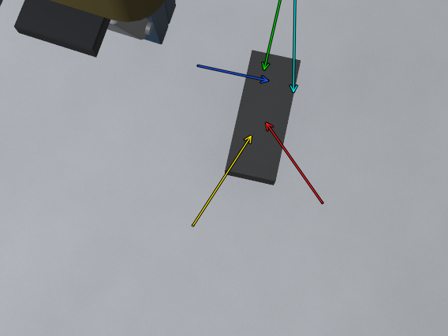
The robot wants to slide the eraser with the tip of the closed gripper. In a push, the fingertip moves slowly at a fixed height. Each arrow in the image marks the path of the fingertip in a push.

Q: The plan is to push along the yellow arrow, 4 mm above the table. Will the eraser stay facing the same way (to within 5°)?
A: Yes.

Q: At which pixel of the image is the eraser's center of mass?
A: (262, 117)

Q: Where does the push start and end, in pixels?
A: From (192, 225) to (250, 136)
